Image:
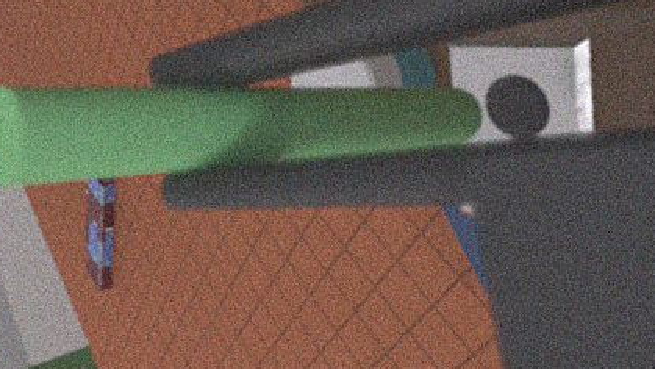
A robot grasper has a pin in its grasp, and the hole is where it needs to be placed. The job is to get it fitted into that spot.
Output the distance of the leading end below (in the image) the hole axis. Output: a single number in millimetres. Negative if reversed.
-1
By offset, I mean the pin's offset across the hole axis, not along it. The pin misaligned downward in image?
No
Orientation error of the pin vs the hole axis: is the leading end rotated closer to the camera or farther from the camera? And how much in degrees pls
13.4 degrees farther
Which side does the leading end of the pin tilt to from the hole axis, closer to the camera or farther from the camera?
farther
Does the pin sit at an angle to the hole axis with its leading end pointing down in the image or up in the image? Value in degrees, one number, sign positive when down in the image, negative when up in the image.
+6.1
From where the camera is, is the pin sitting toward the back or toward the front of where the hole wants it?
front
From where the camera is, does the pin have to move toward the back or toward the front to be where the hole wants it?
back
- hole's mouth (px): (516, 106)
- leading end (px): (453, 115)
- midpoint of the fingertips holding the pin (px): (193, 130)
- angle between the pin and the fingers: 90.0 degrees
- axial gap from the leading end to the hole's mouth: 20 mm
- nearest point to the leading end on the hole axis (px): (440, 127)
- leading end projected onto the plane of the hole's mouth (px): (530, 94)
